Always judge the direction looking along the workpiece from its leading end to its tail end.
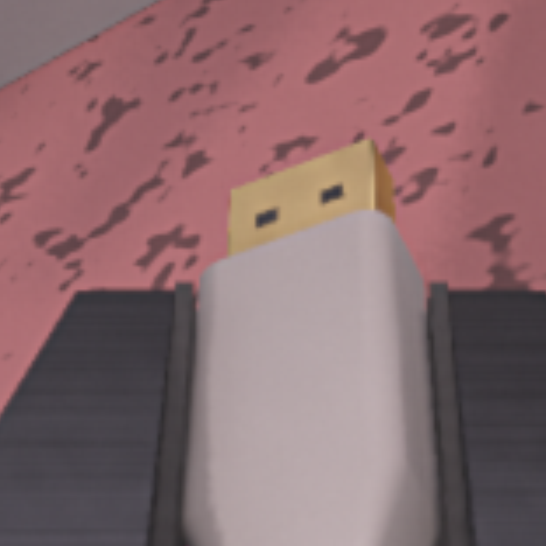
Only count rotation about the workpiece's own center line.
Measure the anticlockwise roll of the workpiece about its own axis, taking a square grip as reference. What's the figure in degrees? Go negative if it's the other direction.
-24

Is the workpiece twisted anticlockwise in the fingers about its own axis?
No
